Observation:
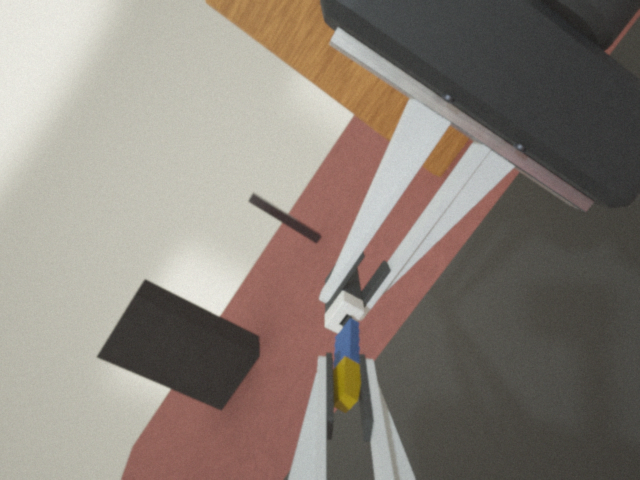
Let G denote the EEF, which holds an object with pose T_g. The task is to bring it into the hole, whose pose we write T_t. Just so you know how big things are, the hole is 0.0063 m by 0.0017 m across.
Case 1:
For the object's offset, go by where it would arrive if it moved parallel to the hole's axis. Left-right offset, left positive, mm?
-1.3 mm
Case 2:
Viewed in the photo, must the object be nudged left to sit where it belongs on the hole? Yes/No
Yes
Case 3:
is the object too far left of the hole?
no
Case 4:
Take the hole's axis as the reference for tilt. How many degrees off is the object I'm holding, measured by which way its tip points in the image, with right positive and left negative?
4°
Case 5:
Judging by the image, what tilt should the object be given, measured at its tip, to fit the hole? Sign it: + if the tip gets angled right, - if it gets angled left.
-4°
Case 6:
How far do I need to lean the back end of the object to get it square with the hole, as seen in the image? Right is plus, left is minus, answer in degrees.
4°
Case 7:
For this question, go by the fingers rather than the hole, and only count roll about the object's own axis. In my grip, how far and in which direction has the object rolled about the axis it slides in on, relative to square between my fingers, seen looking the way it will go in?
29° clockwise
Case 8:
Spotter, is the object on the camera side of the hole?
Yes
